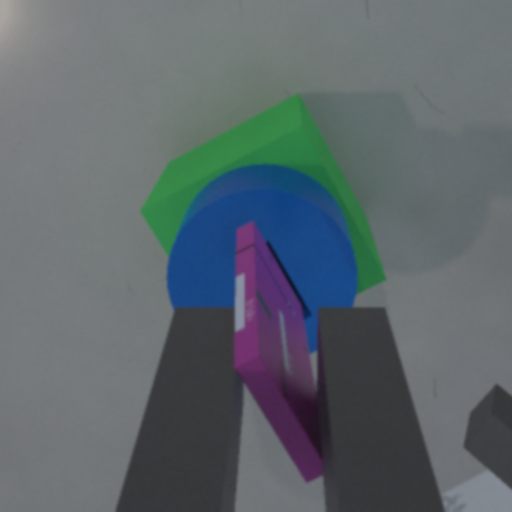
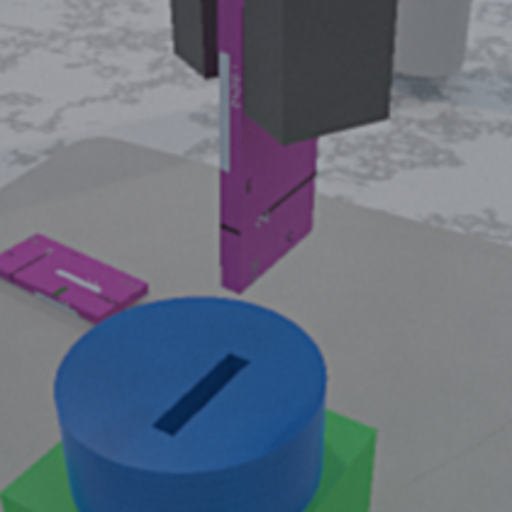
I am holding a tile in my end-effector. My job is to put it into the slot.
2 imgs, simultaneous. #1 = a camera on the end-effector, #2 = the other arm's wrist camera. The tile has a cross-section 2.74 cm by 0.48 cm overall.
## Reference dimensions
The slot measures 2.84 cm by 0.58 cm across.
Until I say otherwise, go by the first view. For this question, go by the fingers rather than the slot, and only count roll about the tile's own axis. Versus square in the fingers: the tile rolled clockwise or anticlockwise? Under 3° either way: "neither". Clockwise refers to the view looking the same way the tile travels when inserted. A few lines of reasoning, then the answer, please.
Across its tip, its midline runs from x=261, y=271 to x=277, y=263
Square in the fingers, that would run from x=260, y=267 to x=278, y=267
So it's rolled about 28° anticlockwise
Answer: anticlockwise

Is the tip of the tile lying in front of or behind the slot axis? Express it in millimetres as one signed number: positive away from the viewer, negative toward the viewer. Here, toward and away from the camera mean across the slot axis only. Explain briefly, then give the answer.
The first view: tip at x=269, y=267, slot at x=282, y=282
The second view: tip at x=268, y=258, slot at x=202, y=392
Let g be the gap along the axis, d the offset away from the first view's camera, and s the offset to the right in the first view
s ≈ -3.9 mm
In the first view it looks -3.9 mm out along the axis: 0.44 g + 0.9 d + 0.02 s = -3.9
In the second view it looks 27.1 mm out along the axis: 0.75 g - 0.25 d - 0.61 s = 27.1
Solving: g = 27.1 mm, d = -17.5 mm
Answer: -17.5

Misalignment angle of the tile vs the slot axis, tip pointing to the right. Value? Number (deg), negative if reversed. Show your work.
Tip at x=269, y=267
50 mm back along its center line: x=279, y=381
If it were straight, that would be at x=263, y=380
The difference has a component of 16.5 px to the right
At about 5.2 px/mm, that's 16.5 / 5.2 = 3.2 mm
Its rear end leans asin(3.2 / 50) = 4° that way, so its tip points to the left
Answer: -4
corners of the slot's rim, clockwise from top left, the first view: x=252, y=249, x=268, y=240, x=312, y=315, x=296, y=323
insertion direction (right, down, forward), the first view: [0.01, -0.23, 0.97]
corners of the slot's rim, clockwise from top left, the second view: x=150, y=426, x=229, y=352, x=250, y=361, x=173, y=436
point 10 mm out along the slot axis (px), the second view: x=200, y=356
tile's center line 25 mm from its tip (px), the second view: x=271, y=154
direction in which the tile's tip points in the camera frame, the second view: [-0.09, 0.77, 0.64]
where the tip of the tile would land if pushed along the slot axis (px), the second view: x=268, y=358
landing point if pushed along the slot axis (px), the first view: x=271, y=228

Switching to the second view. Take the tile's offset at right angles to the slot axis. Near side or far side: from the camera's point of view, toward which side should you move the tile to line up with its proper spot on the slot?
Near side

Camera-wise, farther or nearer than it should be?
Farther

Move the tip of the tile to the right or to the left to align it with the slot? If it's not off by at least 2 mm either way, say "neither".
left

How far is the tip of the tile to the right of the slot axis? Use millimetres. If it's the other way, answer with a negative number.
14.4
